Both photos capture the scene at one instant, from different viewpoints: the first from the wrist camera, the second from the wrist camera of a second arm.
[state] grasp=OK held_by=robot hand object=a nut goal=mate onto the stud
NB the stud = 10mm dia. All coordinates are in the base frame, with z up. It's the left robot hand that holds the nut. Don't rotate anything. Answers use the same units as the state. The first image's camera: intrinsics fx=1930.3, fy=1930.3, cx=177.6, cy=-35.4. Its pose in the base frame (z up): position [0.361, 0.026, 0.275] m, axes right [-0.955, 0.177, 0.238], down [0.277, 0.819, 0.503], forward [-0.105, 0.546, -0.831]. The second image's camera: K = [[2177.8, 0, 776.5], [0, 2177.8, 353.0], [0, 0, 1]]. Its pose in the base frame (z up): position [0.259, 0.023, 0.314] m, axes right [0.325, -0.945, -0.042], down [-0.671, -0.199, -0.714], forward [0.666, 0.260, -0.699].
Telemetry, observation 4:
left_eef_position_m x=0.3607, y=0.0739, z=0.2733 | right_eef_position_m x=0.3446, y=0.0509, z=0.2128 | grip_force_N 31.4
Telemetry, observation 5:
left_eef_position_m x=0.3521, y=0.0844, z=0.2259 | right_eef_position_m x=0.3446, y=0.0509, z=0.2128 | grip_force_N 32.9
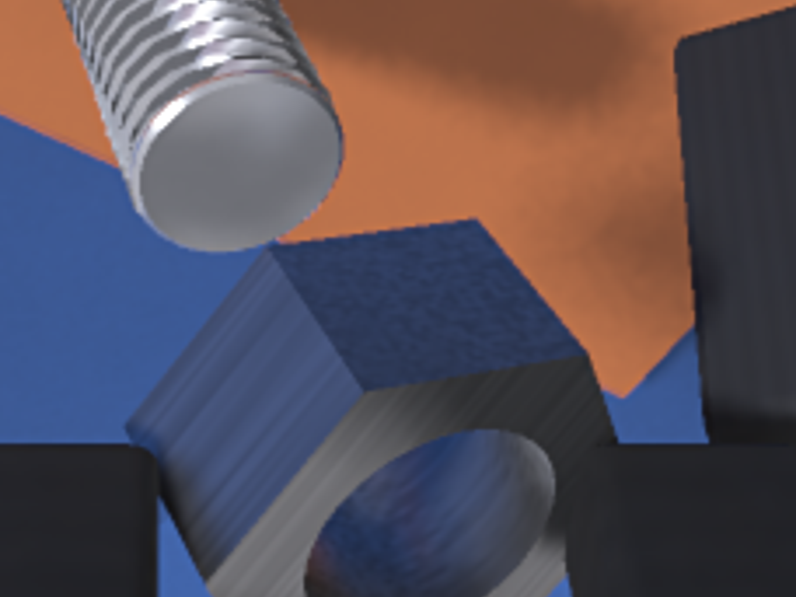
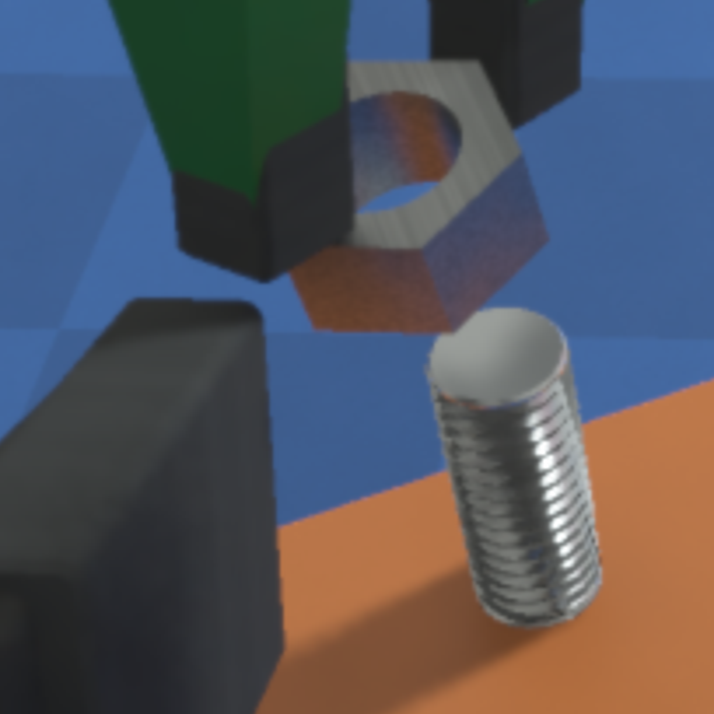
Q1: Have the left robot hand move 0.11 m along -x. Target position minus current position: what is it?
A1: x=-0.1100, y=0.0000, z=0.0000
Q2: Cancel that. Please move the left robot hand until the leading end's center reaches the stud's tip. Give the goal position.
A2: x=0.3526, y=0.0801, z=0.2163
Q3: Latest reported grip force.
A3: 32.9 N
